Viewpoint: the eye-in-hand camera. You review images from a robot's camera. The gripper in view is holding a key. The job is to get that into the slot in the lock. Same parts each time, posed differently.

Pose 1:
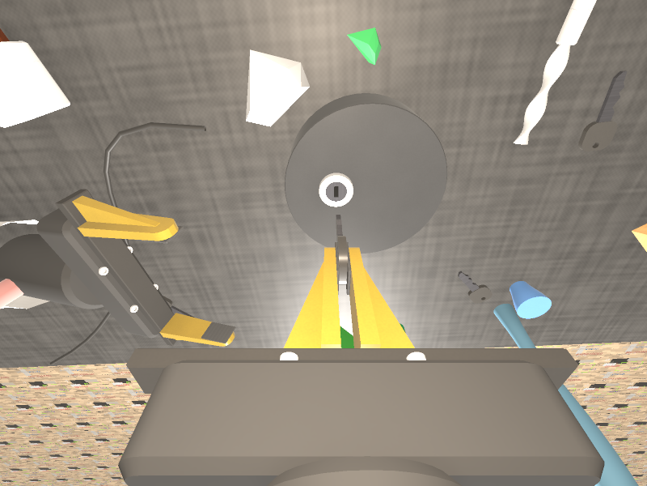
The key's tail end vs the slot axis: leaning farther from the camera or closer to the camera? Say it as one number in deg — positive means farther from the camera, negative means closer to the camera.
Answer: 0
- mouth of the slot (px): (336, 191)
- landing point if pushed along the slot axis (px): (336, 191)

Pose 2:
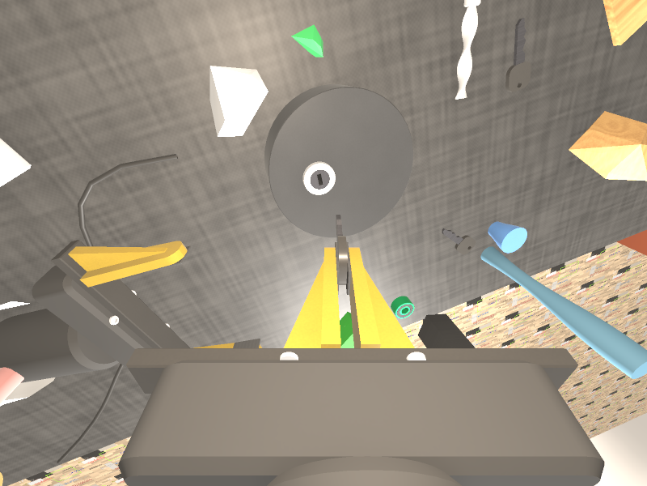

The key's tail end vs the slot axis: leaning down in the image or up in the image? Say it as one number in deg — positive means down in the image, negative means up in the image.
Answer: 5
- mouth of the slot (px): (320, 179)
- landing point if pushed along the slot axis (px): (318, 188)

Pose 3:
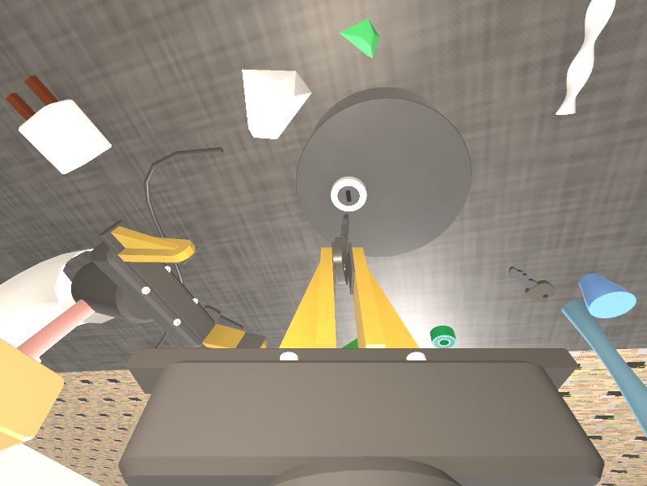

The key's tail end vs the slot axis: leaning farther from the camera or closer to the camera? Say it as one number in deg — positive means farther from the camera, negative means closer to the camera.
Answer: 0
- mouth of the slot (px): (348, 196)
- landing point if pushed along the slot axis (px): (348, 196)

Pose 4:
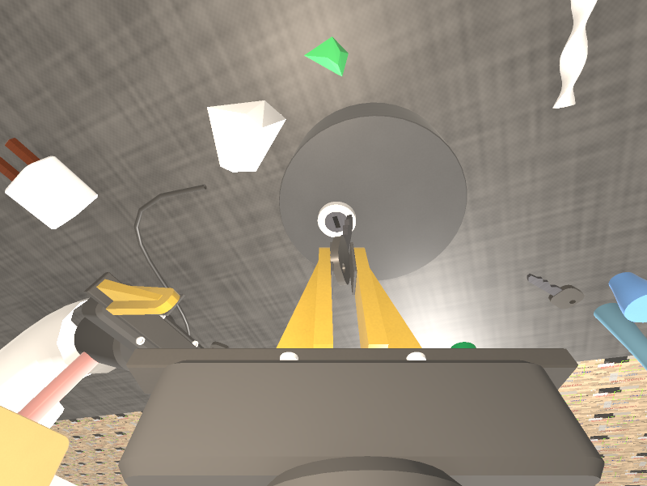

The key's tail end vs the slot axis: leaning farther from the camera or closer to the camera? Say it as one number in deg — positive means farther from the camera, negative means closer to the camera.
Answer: 1
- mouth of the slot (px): (336, 222)
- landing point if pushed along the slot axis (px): (350, 213)

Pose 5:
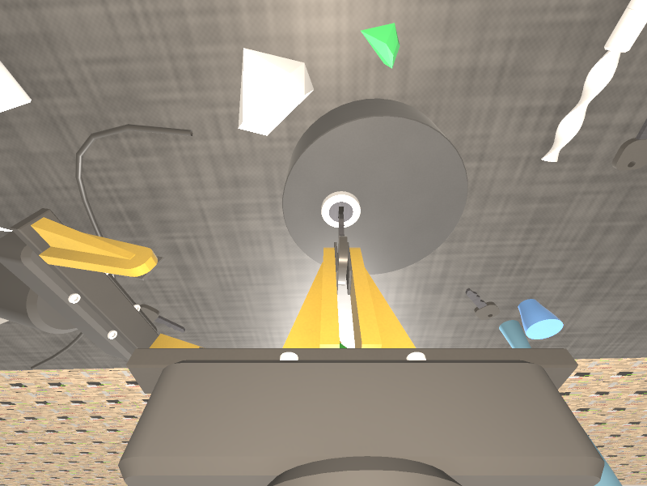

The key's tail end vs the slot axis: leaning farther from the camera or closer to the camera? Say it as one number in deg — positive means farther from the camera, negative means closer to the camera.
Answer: -3
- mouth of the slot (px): (341, 212)
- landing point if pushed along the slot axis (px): (340, 212)

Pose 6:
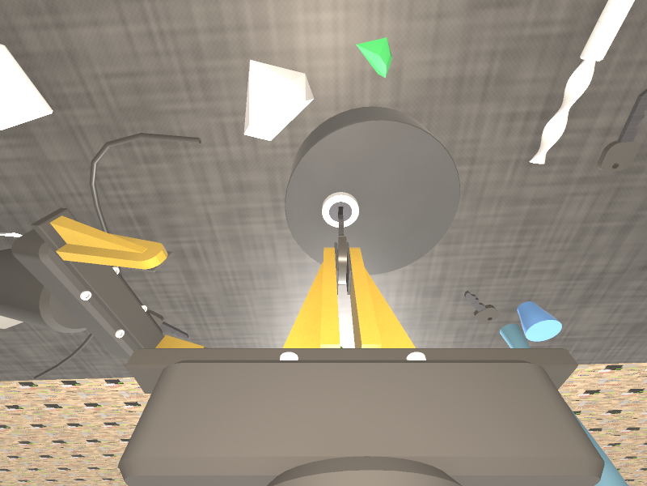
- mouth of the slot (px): (340, 212)
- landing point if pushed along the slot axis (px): (339, 206)

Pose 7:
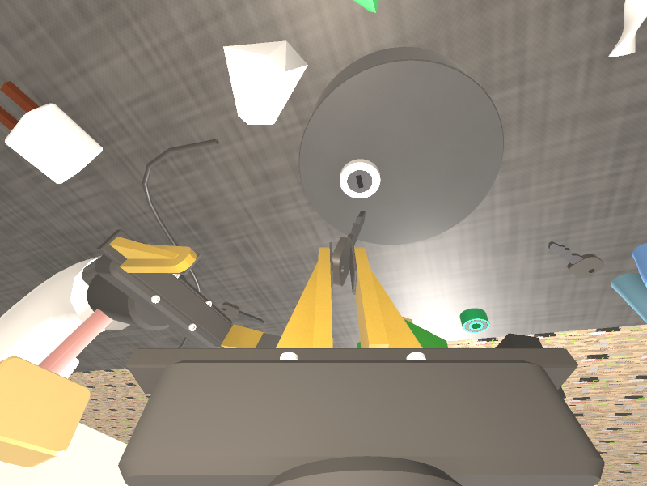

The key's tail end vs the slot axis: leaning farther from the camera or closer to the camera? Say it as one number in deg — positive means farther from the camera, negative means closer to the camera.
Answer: 0
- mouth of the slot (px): (359, 181)
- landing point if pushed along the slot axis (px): (363, 201)
